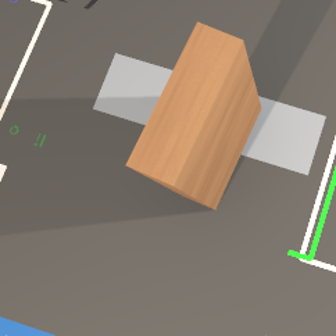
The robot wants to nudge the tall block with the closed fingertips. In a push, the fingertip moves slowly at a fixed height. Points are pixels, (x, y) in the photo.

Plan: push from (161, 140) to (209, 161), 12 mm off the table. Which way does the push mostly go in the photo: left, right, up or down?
right

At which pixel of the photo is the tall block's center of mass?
(207, 130)

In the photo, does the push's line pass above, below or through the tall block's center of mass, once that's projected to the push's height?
Below it

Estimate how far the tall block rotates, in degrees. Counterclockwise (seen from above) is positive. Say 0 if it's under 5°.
25
